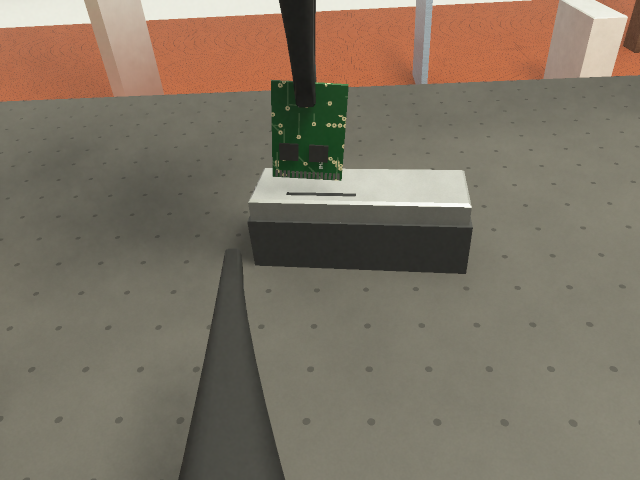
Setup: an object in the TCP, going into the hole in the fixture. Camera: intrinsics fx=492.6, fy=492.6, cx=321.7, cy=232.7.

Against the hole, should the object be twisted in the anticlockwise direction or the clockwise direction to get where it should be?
clockwise

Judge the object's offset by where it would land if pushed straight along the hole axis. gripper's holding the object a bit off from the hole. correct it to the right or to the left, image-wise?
to the right

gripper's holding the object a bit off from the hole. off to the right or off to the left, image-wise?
to the left

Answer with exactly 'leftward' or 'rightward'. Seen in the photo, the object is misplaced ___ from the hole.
leftward

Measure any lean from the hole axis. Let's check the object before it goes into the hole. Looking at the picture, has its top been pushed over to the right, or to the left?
Right

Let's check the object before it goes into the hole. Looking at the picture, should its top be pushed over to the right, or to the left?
Left

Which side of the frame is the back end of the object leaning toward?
Right
